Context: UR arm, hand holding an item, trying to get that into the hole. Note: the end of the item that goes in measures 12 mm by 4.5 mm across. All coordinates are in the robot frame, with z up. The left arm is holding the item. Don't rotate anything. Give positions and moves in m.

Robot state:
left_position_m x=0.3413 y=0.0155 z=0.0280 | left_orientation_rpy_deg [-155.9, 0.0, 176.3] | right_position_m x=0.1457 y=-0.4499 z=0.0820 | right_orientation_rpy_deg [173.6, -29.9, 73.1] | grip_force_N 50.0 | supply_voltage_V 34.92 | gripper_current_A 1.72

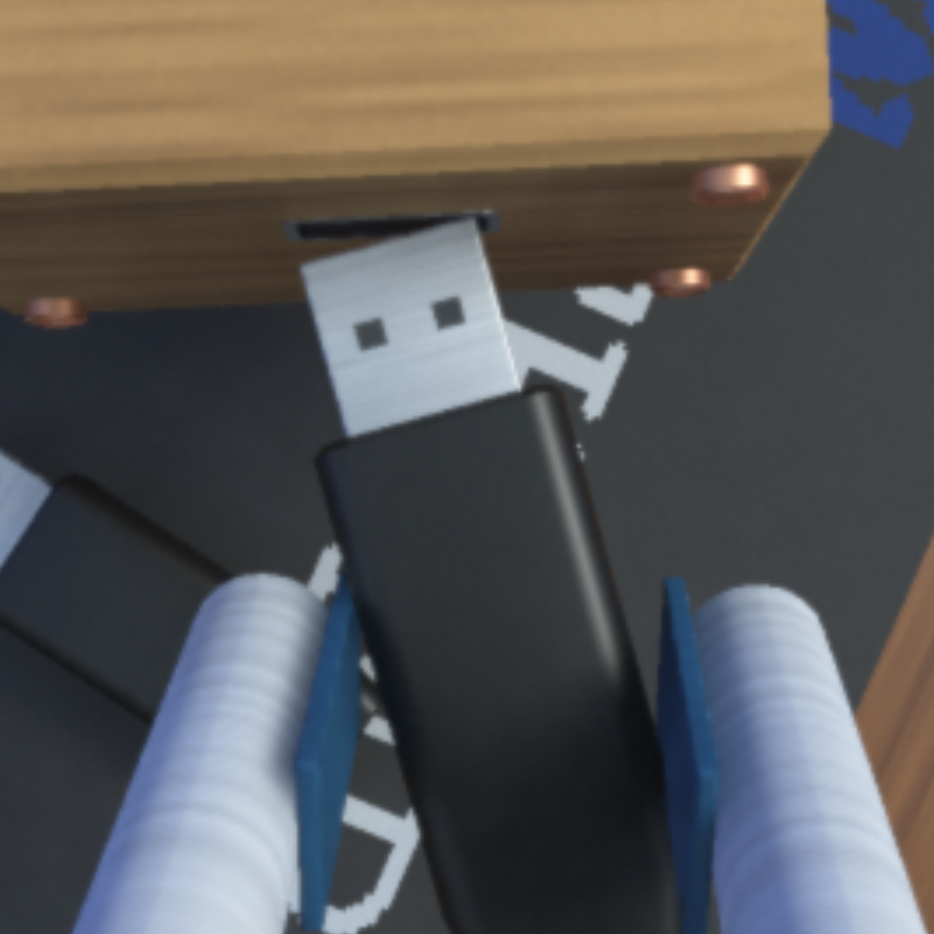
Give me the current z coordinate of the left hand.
0.0280 m
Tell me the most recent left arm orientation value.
[-155.9, 0.0, 176.3]
